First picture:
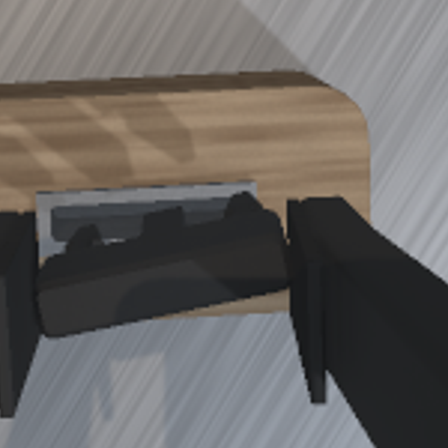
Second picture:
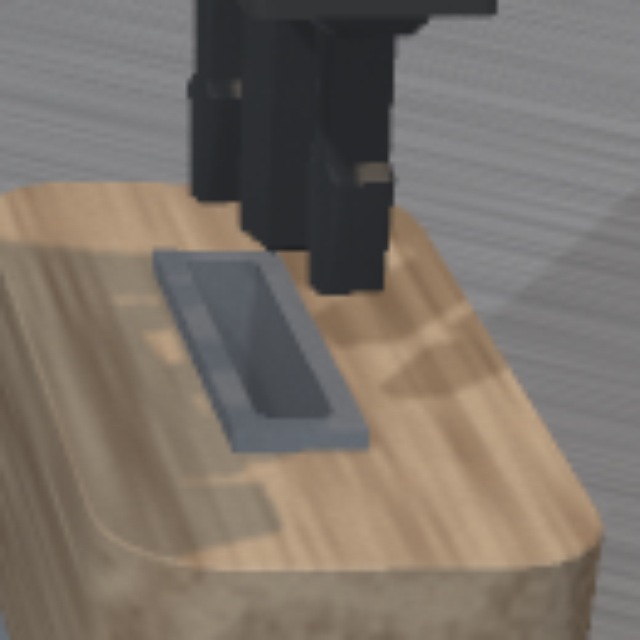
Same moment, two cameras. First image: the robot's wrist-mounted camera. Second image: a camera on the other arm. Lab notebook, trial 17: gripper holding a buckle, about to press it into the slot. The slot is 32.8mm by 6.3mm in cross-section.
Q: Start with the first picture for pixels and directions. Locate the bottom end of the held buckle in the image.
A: (166, 224)

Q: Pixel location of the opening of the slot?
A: (148, 219)

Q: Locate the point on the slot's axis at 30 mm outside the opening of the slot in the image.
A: (158, 262)

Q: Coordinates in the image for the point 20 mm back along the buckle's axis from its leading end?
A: (164, 257)

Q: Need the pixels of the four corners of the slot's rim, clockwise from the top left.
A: (49, 206), (243, 196), (244, 232), (51, 243)

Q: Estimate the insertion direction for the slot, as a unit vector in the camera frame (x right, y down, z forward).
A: [-0.08, -0.13, 0.99]

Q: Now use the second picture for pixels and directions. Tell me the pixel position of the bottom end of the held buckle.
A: (283, 241)

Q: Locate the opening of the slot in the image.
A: (257, 335)

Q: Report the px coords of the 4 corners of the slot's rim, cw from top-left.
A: (183, 259), (256, 260), (336, 418), (257, 418)

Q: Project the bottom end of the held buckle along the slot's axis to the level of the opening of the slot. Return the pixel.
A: (274, 348)

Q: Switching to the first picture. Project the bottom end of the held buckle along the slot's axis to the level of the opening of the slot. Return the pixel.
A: (163, 213)

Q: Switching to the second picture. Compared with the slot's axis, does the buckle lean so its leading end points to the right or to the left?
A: right

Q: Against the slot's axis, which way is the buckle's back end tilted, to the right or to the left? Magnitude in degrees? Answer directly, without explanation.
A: 3 deg left

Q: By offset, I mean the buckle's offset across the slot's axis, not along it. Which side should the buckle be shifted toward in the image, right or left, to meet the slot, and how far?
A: Left, 1 mm

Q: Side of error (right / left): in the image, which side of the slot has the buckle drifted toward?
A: Right

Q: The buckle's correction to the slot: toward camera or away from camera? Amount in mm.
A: Away from camera, 2 mm.

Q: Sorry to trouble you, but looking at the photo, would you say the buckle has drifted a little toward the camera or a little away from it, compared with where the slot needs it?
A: toward

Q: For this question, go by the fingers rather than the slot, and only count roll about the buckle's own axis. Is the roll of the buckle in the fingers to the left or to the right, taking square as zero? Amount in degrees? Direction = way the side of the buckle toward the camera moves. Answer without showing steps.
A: 10 deg right

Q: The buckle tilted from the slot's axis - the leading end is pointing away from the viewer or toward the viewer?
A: toward

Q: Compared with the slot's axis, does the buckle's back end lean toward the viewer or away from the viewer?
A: away

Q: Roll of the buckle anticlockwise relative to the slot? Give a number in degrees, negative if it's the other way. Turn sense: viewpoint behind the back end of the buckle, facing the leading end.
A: 10

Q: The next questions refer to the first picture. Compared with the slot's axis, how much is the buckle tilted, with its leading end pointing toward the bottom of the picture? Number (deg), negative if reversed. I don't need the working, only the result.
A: -2
